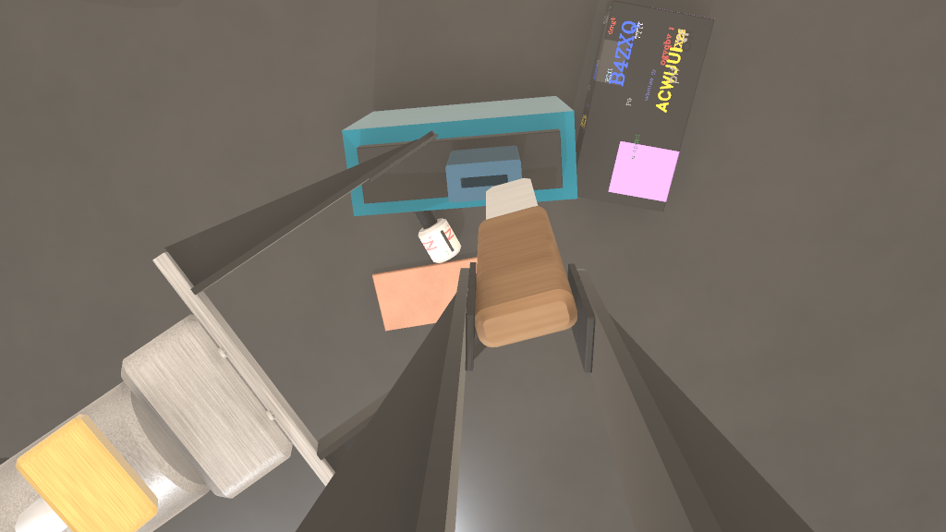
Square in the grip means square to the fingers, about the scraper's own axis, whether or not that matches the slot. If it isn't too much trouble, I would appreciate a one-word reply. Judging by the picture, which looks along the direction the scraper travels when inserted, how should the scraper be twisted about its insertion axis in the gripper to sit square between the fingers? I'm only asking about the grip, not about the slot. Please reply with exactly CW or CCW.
CW
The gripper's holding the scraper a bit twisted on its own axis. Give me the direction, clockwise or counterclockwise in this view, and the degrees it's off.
Counterclockwise, 17°
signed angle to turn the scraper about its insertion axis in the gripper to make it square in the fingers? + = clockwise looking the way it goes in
+17°
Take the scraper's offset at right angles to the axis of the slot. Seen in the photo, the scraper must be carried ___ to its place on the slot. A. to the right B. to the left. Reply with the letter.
B
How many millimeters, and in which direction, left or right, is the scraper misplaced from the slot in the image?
10 mm, right
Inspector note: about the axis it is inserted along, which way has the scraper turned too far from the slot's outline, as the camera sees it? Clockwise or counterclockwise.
counterclockwise
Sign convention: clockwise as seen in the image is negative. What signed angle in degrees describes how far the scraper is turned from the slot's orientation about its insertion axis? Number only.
11
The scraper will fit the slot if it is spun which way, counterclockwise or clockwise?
clockwise
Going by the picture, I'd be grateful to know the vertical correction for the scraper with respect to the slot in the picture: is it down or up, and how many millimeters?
Down, 2 mm
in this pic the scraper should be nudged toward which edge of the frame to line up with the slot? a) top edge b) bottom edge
b
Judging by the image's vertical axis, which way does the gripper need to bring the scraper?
Down
